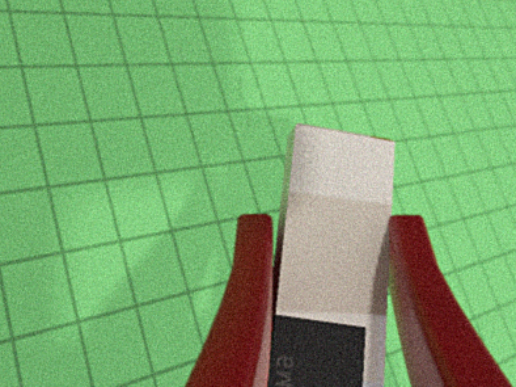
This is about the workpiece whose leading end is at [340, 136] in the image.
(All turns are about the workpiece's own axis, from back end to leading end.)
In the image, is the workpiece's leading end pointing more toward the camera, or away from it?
away
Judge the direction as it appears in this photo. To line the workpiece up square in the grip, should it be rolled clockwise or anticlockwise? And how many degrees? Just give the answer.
anticlockwise, 12.3°
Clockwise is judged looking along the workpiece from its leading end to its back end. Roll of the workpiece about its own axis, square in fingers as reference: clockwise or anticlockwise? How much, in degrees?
anticlockwise, 12.3°
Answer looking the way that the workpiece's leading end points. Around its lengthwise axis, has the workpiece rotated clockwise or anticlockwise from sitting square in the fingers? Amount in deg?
clockwise, 12.3°
